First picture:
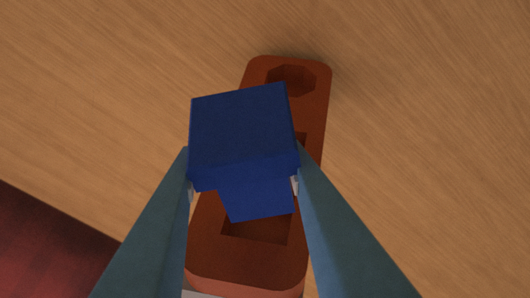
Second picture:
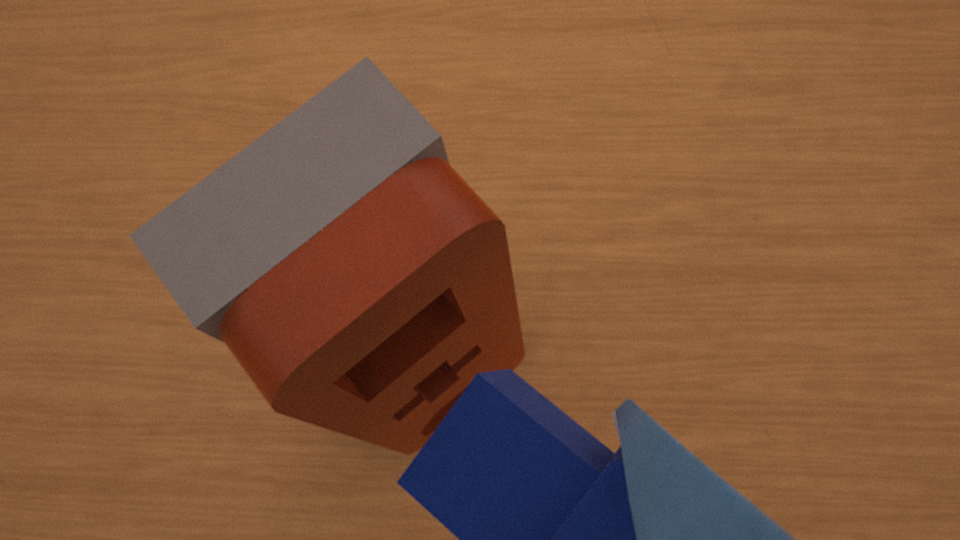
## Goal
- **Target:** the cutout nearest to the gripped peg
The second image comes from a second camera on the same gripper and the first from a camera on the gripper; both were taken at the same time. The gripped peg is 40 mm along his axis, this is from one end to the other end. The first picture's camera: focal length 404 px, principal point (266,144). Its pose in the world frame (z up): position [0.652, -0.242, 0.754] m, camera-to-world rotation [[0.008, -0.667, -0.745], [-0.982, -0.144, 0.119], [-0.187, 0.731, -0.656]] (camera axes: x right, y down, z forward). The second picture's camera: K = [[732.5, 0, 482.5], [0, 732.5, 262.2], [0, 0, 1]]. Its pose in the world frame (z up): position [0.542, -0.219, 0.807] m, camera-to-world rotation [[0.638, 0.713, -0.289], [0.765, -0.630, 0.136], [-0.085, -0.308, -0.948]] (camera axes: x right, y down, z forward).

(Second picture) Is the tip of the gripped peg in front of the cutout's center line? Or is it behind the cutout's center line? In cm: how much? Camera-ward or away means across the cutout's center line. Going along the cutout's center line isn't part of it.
0.2 cm in front

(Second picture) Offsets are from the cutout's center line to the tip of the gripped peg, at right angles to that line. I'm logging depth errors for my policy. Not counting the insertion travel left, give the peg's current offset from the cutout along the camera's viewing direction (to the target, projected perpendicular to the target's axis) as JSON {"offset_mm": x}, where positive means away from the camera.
{"offset_mm": -2}

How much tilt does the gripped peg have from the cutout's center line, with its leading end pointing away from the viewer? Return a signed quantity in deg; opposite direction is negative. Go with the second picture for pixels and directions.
1.4

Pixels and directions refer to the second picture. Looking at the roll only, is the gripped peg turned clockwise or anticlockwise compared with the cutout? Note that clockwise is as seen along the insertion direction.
Anticlockwise

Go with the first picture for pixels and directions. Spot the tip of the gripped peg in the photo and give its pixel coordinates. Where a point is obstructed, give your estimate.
(260,191)

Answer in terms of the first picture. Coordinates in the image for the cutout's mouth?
(259,211)

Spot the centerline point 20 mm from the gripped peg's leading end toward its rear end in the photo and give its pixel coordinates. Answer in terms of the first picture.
(250,159)

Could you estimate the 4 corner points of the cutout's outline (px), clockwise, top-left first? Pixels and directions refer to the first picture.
(235,181), (296,190), (286,246), (220,234)

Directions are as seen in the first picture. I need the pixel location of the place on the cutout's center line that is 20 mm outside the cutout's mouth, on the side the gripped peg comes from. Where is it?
(259,184)

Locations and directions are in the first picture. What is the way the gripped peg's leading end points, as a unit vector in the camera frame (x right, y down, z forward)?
[0.17, 0.67, 0.73]

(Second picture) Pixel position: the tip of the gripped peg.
(457,421)

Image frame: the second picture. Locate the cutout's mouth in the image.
(405,349)

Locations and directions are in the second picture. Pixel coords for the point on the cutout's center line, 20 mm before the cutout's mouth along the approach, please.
(467,425)

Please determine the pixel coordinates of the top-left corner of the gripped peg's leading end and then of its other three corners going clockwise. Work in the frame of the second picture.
(477,373), (509,368), (441,461), (396,482)

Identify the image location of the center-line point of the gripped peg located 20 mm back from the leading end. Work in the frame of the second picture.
(538,490)

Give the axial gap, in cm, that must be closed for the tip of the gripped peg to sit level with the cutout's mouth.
1.8 cm

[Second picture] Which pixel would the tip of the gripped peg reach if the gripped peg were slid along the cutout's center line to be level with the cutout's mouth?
(400,350)

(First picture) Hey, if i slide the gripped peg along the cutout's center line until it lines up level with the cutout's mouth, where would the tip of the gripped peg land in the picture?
(261,216)

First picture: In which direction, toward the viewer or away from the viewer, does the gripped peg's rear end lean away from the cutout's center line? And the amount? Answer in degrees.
0.9 degrees away
